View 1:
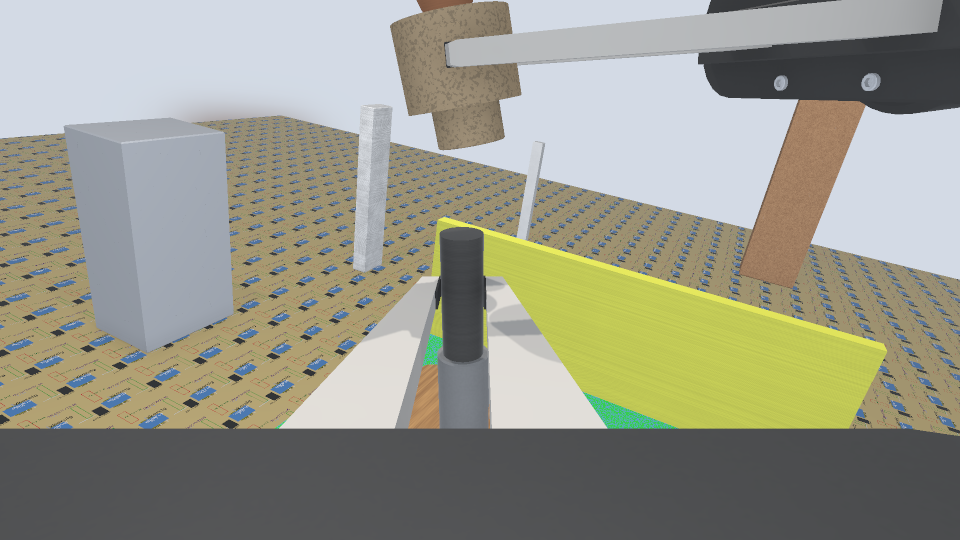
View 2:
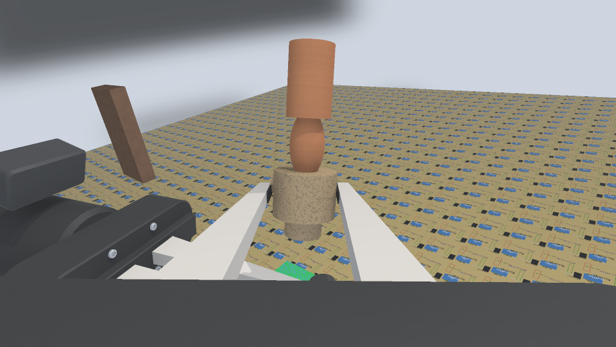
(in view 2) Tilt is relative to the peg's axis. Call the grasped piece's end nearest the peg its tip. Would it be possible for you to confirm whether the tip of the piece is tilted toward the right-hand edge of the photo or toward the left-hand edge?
It is tilted toward the left-hand edge.
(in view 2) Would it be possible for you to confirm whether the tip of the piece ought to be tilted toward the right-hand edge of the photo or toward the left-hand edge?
It ought to be tilted toward the right-hand edge.
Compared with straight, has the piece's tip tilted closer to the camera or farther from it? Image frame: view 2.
Closer to the camera.
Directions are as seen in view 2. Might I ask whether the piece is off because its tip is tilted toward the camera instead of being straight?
Yes
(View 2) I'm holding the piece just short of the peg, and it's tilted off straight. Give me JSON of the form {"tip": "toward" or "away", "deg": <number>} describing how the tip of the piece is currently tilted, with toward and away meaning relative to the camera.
{"tip": "toward", "deg": 8.5}
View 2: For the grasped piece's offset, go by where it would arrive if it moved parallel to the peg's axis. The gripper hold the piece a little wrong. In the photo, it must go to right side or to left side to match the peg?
Right side
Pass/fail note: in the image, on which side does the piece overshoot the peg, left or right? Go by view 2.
Left
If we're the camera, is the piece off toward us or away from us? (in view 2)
toward us
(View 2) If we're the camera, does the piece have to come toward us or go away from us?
away from us
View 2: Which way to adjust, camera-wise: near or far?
Far.
